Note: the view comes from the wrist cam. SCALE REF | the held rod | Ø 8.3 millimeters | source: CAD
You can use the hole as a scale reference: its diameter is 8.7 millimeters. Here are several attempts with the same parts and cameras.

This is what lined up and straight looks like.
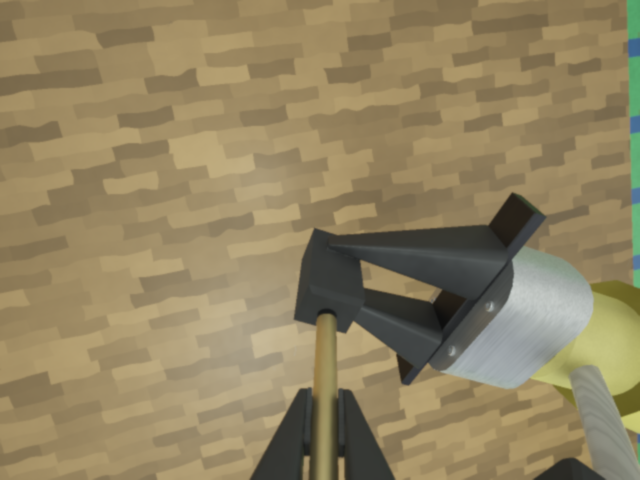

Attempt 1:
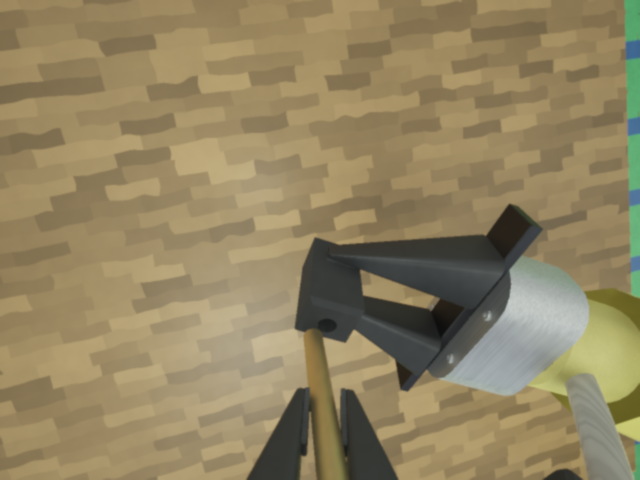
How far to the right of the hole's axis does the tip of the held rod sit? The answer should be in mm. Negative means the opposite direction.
-6
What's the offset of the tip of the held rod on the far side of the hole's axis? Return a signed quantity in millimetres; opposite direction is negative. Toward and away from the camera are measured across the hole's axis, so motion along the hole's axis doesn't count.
3
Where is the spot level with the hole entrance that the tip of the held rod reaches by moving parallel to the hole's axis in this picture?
(313, 329)
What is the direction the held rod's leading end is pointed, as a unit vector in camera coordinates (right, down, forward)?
[-0.11, -0.32, 0.94]
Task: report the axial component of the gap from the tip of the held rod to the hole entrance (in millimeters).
4

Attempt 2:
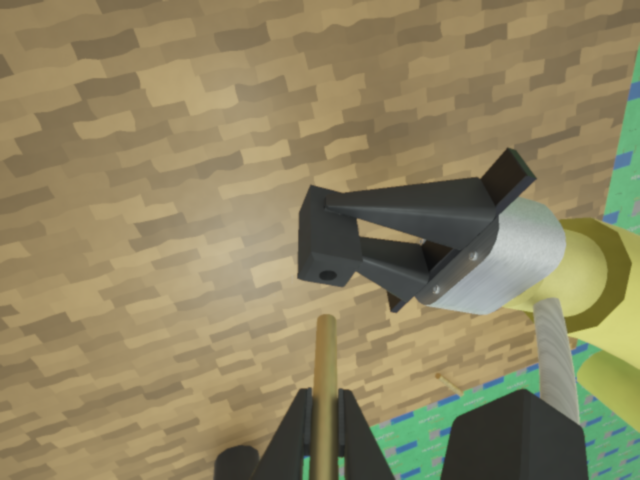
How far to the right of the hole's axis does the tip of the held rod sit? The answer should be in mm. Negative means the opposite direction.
-2
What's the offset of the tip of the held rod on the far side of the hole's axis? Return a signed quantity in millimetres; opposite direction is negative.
-1
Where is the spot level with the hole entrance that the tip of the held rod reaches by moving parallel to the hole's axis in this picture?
(324, 274)
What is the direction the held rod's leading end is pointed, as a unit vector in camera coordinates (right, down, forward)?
[0.03, -0.54, 0.84]
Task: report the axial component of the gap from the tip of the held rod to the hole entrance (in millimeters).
24

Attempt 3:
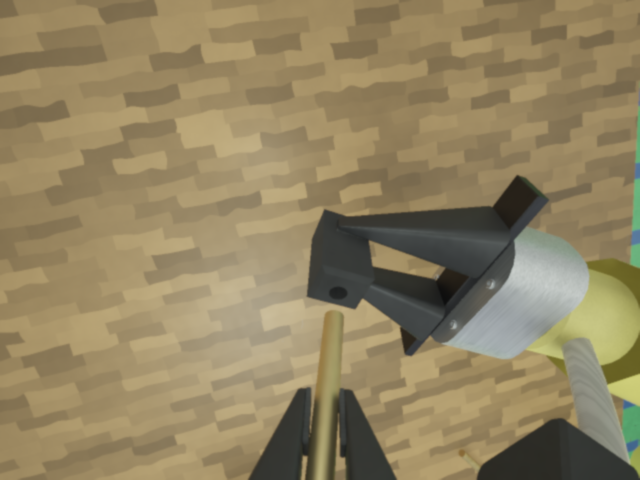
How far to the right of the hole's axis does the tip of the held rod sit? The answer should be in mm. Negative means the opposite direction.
-2
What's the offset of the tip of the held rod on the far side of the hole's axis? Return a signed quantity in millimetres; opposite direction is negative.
-2
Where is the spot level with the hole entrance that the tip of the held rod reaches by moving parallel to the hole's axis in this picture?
(334, 290)
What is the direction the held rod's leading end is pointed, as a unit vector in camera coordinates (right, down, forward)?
[0.11, -0.60, 0.79]
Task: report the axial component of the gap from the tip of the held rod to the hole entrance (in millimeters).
15

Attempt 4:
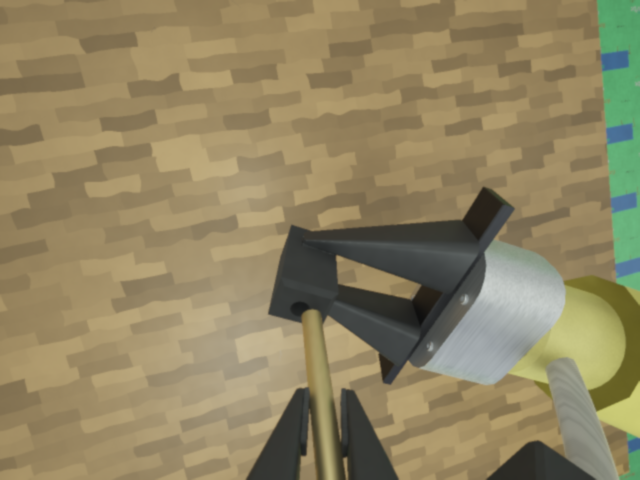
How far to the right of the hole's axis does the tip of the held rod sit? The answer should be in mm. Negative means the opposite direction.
5
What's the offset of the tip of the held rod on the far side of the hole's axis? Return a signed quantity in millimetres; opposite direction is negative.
0
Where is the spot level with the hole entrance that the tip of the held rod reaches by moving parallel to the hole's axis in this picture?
(311, 309)
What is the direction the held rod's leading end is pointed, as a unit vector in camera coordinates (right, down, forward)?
[-0.12, -0.60, 0.79]
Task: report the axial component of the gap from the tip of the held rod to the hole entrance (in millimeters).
4

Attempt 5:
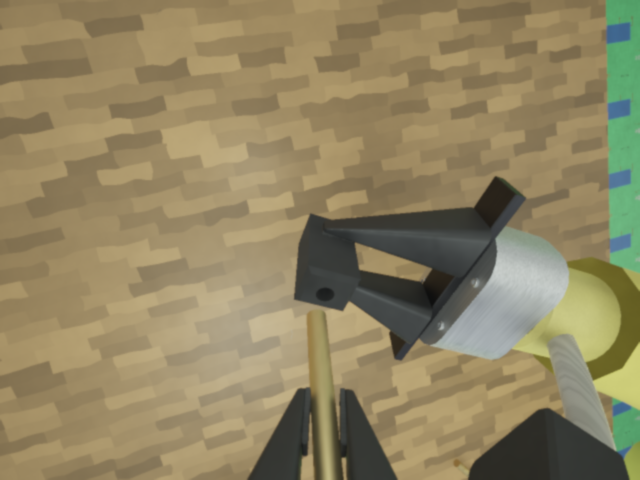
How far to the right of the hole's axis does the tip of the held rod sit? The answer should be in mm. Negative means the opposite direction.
-4
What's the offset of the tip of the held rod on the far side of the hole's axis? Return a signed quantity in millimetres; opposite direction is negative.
-2
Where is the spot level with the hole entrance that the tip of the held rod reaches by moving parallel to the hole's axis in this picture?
(316, 291)
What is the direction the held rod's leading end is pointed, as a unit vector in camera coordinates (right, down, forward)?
[-0.07, -0.61, 0.79]
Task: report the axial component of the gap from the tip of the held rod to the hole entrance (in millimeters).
15
